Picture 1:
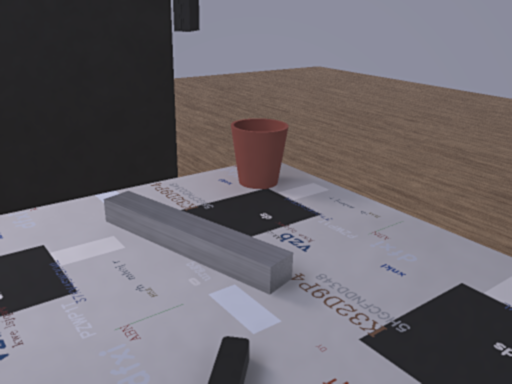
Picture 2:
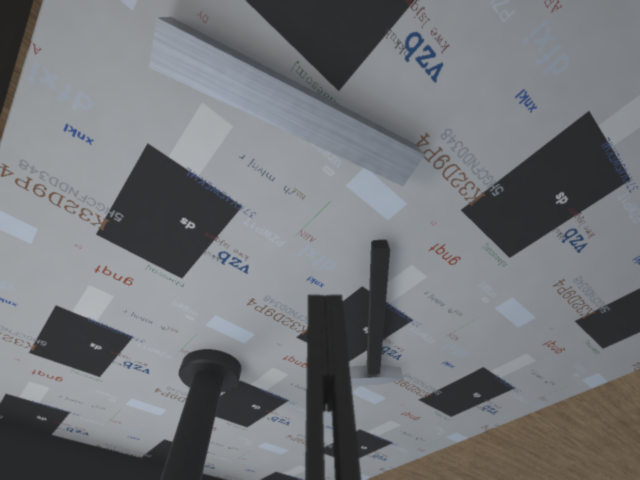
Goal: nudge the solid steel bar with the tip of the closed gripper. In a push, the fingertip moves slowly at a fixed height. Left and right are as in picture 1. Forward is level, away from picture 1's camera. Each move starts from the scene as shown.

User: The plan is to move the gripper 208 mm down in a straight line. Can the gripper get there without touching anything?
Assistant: No

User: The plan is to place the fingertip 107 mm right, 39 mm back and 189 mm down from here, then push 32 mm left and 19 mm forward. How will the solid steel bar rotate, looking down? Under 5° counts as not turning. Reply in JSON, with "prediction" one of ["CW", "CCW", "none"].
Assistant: {"prediction": "none"}

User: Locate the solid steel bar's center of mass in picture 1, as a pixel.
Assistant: [188, 235]

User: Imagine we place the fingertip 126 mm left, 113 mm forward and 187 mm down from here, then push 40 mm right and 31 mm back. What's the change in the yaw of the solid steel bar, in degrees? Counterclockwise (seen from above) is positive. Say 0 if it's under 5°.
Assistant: 0

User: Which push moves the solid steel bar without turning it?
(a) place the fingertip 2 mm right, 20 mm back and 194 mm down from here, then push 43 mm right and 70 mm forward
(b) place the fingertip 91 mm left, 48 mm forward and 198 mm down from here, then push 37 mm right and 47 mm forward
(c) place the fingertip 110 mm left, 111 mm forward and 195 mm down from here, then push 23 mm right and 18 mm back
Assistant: (c)

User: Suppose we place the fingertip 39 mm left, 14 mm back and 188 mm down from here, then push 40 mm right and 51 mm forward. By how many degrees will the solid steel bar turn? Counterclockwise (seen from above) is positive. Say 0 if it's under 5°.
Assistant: 19
